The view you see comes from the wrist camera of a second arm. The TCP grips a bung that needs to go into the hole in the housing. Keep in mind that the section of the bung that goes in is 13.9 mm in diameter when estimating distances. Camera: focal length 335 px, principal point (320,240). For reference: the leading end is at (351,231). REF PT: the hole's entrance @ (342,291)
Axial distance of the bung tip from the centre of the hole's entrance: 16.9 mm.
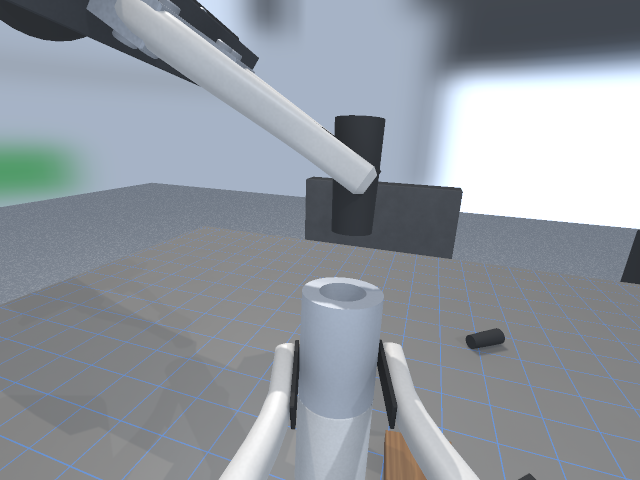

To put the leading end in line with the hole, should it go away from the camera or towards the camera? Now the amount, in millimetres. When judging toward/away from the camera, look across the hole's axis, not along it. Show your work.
Leading end at (351,231), hole at (342,291)
Gap along the axis ≈ 16.9 mm
Pushed straight in, it lands at (347,281)
Its miss has a component of 10.6 px away from the camera
Scale that way ≈ 1.17 px/mm
Offset = 10.6 / 1.17 = 9.1 mm
Final answer: 9.1 mm towards
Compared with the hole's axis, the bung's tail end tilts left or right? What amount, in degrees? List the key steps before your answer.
Leading end at (351,231)
30 mm back along its center line: (359,132)
If it were straight, that would be at (359,132)
The difference has a component of 0.0 px left
At about 3.4 px/mm, that's 0.0 / 3.4 = 0.0 mm
Its tail end leans asin(0.0 / 30) = 0° that way
Final answer: 0°
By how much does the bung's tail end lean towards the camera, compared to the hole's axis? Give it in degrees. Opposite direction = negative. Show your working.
If it were straight, the bung would be seen about 78° from end-on
It's seen about 78° from end-on
Its tail end leans 78 - 78 = 0°
Final answer: 0
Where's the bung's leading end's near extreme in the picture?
(351,235)
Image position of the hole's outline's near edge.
(341,301)
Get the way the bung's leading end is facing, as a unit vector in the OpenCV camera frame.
[-0.05, 0.97, 0.24]
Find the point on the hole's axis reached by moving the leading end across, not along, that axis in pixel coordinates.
(346,237)
